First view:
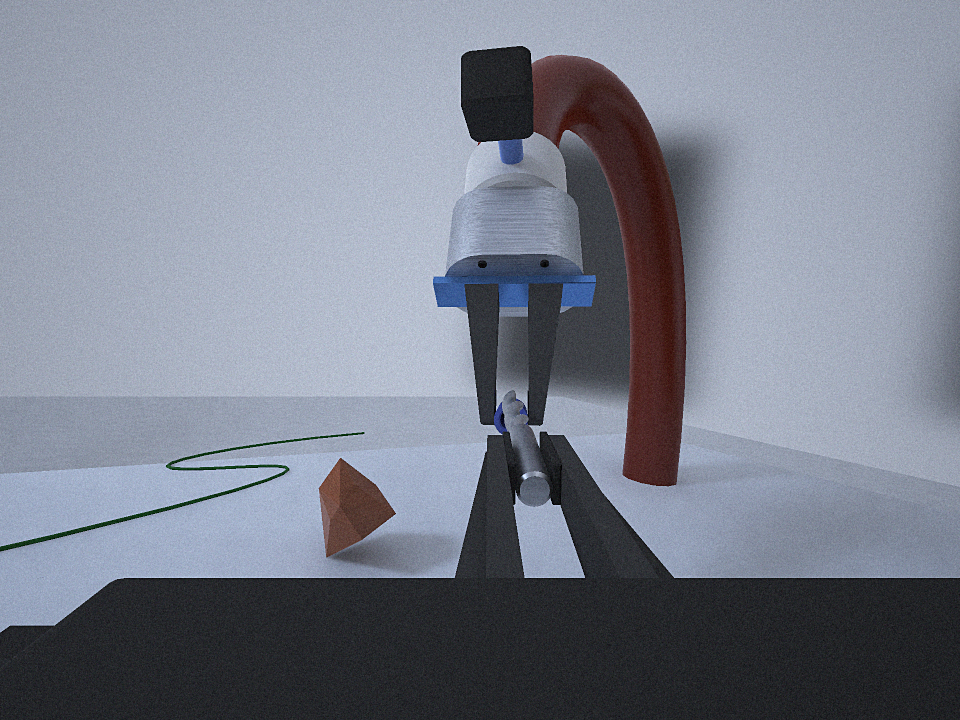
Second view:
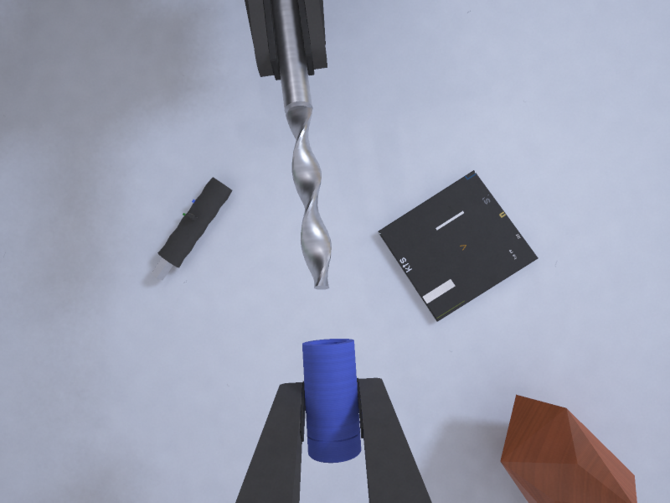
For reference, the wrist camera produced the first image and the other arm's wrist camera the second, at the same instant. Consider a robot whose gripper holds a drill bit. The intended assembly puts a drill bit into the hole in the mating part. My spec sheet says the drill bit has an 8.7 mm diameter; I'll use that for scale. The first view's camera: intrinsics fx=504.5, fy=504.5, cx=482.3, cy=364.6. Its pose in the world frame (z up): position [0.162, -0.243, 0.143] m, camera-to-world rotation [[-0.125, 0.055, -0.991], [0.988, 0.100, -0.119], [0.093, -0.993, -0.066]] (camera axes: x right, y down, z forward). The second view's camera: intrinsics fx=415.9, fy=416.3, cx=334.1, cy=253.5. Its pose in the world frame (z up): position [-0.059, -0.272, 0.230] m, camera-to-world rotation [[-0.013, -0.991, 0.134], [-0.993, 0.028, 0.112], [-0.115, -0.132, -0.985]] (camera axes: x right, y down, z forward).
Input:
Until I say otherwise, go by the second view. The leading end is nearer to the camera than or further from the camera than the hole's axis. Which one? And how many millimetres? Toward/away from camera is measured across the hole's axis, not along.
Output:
10 mm nearer
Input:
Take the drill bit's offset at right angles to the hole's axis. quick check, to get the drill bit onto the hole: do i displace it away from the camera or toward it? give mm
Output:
away from the camera, 10 mm
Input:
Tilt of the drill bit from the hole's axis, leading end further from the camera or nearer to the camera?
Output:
Nearer
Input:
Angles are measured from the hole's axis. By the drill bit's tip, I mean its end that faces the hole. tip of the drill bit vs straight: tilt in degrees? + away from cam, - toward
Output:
-7.9°
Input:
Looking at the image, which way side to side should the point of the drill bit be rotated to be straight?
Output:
Left
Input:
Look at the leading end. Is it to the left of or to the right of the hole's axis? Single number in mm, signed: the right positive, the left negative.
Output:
-1
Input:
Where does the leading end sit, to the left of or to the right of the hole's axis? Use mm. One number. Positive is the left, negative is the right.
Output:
1
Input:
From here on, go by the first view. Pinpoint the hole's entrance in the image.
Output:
[510, 419]
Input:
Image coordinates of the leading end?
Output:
[511, 399]
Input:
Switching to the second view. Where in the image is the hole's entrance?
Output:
[328, 341]
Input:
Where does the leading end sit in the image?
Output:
[321, 287]
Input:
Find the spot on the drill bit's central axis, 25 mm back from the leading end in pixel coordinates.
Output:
[310, 203]
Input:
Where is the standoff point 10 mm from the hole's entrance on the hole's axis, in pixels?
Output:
[326, 308]
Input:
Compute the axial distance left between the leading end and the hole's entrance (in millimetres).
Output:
16
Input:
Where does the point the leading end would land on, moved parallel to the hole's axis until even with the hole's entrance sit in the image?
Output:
[325, 346]
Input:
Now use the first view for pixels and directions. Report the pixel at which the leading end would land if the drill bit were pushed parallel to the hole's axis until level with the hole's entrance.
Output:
[511, 397]
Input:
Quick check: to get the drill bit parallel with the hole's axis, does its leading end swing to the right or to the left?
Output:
Right
